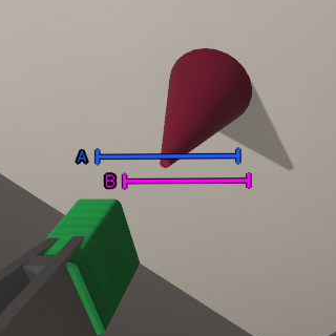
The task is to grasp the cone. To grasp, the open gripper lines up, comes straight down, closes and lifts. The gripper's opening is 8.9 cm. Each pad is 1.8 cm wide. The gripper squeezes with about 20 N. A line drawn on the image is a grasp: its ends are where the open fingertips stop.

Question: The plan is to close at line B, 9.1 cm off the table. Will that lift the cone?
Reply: No
